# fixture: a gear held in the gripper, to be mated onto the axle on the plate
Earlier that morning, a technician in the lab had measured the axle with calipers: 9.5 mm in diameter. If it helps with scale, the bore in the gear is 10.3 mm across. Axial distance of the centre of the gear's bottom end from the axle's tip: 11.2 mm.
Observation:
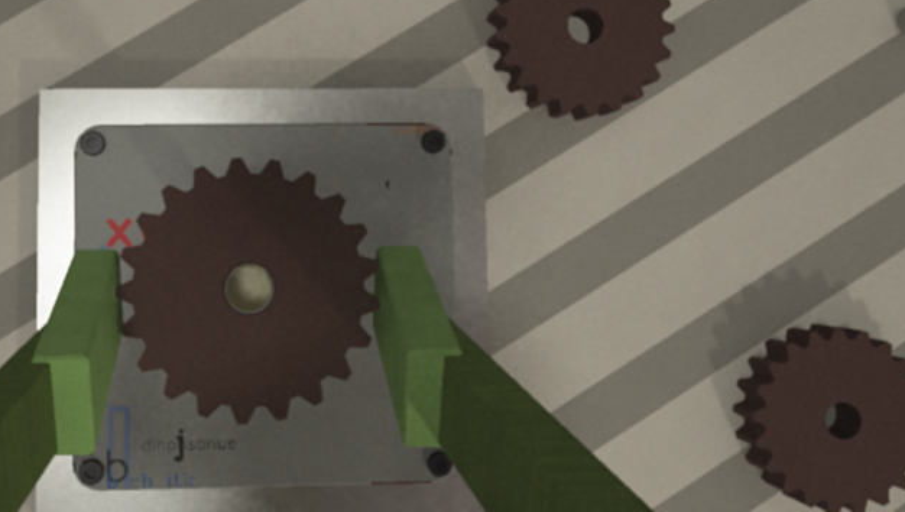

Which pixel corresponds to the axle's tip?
x=248, y=289

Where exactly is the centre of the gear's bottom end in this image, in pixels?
x=249, y=288

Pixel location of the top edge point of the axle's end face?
x=248, y=267

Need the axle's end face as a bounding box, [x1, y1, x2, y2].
[227, 267, 270, 310]

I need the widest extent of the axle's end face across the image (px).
44 px

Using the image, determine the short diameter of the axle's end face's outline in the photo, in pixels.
43 px

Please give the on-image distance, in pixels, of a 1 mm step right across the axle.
4.6

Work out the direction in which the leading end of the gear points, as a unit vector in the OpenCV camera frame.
[-0.05, 0.13, 0.99]

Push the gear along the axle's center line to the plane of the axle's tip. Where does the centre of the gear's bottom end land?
x=249, y=285

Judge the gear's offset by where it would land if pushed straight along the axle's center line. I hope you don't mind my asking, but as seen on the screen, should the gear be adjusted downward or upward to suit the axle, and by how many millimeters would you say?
Downward, 0.8 mm

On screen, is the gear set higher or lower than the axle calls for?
higher

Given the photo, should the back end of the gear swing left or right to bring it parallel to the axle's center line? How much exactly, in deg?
0°

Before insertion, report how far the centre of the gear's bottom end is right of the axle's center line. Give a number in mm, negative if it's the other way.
0.1

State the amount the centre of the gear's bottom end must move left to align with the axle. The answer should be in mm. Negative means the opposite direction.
0.1

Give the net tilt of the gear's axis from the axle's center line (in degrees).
4°
